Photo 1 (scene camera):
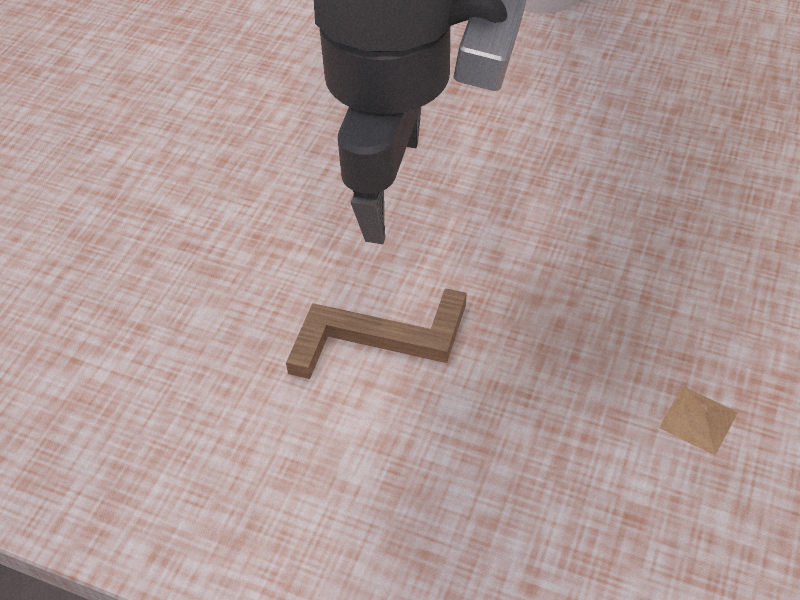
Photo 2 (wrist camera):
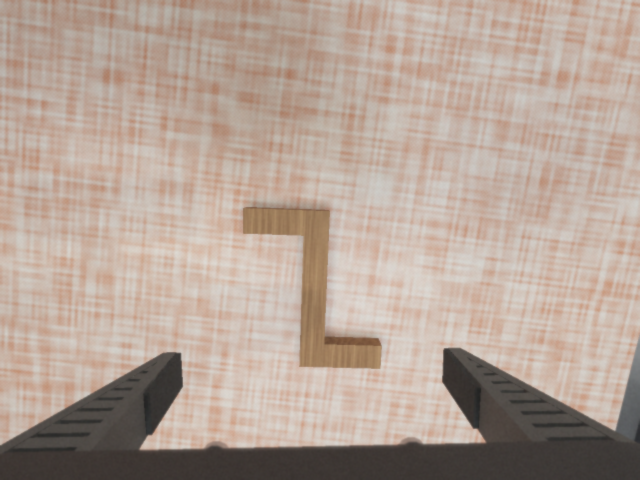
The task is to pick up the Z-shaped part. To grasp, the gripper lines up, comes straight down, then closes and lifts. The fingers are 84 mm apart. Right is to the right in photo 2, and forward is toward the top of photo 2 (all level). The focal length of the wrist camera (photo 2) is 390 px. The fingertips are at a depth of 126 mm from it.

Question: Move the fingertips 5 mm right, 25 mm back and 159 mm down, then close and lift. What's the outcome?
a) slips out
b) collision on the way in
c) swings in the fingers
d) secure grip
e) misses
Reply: d

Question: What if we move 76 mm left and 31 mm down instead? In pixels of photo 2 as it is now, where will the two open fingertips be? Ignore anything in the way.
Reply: (13, 334) and (227, 331)

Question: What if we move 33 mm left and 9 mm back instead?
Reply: (80, 397) and (340, 392)

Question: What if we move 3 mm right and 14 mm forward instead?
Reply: (190, 328) and (454, 324)

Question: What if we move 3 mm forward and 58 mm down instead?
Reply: (222, 305) and (401, 302)

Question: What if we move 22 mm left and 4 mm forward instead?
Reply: (112, 358) and (374, 354)

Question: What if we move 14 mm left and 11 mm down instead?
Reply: (151, 355) and (392, 351)

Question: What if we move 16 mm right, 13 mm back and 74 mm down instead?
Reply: (262, 326) and (425, 323)
